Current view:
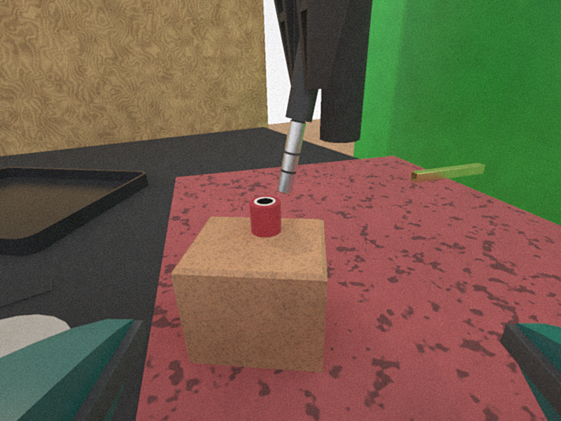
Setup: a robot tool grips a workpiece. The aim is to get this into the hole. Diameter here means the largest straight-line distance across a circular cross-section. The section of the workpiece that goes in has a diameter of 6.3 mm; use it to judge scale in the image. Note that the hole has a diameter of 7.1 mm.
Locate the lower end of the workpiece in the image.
(284, 192)
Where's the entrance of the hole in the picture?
(264, 201)
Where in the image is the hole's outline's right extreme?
(273, 200)
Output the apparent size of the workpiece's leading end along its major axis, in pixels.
10 px
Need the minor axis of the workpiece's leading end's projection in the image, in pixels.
3 px
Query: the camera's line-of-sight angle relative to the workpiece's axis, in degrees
72°
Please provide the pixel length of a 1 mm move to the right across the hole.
2.3
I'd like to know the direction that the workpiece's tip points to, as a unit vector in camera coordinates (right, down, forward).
[-0.18, 0.92, 0.36]
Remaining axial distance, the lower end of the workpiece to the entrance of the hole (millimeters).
4 mm
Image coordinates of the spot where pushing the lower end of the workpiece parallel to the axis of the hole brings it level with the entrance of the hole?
(284, 200)
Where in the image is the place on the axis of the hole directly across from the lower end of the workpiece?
(264, 192)
